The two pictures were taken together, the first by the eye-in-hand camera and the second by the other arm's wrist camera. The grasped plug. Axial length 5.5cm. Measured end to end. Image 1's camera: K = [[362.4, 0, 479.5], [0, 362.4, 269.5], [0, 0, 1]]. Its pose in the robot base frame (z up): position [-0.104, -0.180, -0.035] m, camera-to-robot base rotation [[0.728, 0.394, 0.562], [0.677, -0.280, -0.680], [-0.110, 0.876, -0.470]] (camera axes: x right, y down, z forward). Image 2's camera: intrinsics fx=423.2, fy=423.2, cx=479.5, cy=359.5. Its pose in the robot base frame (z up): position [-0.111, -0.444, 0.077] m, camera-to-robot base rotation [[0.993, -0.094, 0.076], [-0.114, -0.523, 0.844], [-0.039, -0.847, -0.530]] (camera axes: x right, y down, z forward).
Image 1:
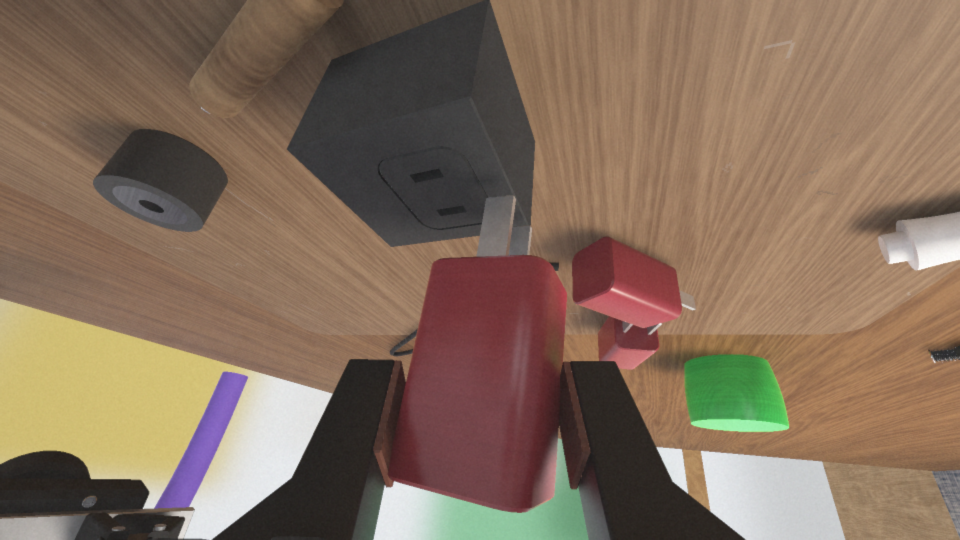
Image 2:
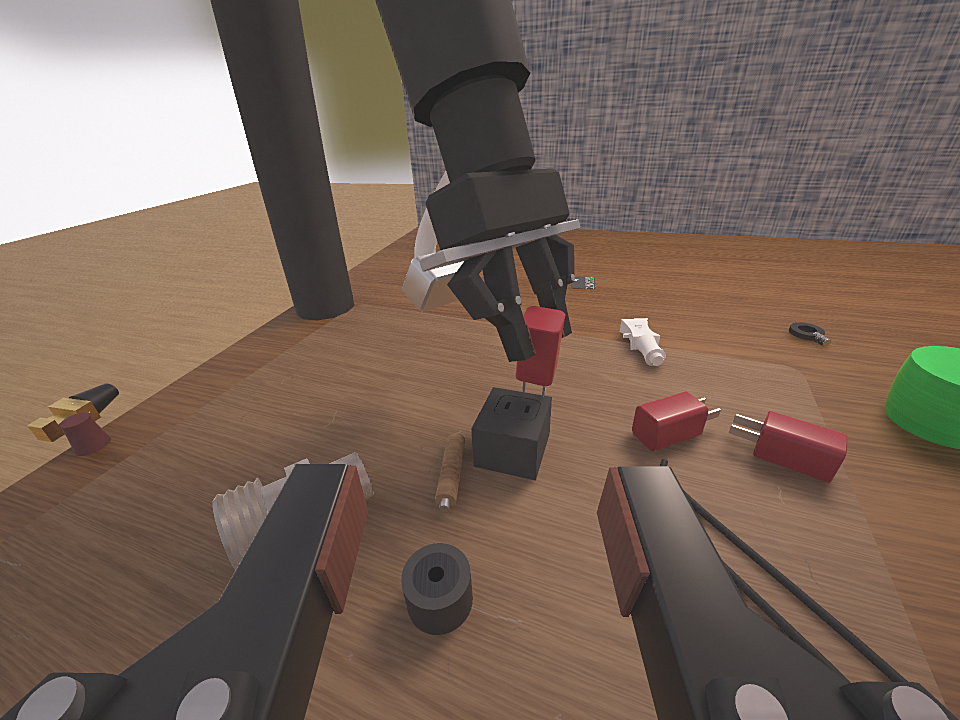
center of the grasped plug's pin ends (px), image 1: (510, 213)
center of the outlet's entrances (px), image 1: (439, 194)
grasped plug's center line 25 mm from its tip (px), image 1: (496, 318)
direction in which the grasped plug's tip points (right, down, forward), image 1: [0.15, -0.92, 0.37]
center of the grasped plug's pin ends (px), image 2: (534, 391)
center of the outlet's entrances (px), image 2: (517, 407)
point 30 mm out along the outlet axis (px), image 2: (517, 367)
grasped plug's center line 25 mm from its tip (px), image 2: (537, 360)
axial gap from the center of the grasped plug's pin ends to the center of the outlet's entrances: 2.9 mm
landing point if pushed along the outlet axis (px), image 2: (533, 394)
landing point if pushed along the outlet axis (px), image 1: (511, 203)
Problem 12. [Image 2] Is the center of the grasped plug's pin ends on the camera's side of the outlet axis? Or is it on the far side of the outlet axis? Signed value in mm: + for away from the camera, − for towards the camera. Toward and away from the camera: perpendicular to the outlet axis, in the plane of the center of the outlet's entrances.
13.4
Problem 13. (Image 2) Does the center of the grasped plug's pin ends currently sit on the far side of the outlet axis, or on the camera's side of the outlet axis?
far side
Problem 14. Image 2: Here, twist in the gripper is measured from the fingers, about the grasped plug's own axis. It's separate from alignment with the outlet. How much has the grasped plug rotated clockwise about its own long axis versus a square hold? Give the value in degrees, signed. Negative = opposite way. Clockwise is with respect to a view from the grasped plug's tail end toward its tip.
-22.9
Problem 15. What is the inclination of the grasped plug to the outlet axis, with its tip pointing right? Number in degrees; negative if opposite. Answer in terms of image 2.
-3.7
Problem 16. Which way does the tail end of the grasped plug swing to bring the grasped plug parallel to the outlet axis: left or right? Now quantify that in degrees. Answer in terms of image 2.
3.7 degrees left
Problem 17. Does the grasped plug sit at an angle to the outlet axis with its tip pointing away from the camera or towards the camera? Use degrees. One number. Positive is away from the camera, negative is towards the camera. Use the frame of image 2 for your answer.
5.3
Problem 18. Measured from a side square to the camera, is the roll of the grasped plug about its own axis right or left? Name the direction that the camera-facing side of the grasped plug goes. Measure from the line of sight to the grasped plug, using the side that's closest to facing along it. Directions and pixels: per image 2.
left
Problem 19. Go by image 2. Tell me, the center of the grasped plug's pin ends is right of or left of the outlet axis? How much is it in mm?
10.2 mm right
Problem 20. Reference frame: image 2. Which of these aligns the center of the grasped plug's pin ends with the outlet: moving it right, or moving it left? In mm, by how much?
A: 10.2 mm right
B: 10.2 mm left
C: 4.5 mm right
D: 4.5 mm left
B
